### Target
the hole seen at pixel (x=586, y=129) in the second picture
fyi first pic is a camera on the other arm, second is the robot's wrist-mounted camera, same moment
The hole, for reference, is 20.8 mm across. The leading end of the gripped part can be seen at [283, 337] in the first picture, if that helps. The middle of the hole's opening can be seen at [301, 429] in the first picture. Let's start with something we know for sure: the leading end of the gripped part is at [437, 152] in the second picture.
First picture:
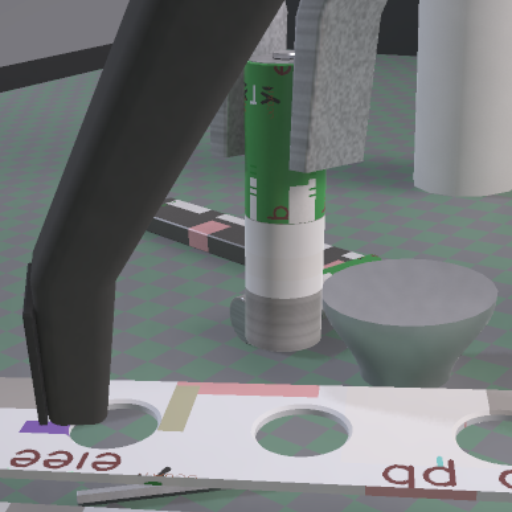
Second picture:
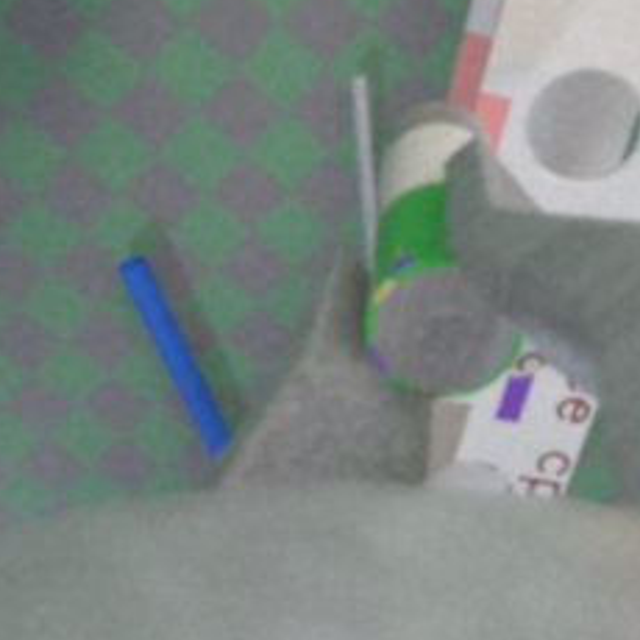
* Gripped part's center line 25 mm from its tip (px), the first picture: [284, 238]
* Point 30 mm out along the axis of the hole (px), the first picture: [298, 305]
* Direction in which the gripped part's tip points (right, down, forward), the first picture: [0.02, 0.90, 0.43]
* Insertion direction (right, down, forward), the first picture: [0.07, 0.89, 0.45]
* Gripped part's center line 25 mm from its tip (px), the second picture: [439, 206]
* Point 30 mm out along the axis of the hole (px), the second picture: [618, 196]
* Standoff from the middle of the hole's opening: 9.9 mm
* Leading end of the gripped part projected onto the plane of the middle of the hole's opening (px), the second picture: [435, 132]
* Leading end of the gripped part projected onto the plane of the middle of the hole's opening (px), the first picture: [284, 373]
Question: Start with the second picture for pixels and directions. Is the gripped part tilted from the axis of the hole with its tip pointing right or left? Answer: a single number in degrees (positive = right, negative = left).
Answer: 1
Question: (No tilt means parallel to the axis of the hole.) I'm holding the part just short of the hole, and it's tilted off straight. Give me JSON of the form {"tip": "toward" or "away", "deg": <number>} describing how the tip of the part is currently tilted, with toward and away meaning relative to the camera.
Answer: {"tip": "away", "deg": 3}
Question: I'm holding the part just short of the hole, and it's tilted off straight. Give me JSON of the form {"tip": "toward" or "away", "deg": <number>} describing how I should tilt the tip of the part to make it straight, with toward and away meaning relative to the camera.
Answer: {"tip": "toward", "deg": 3}
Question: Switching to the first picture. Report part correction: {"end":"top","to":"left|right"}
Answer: {"end":"top","to":"left"}
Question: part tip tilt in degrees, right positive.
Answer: -2
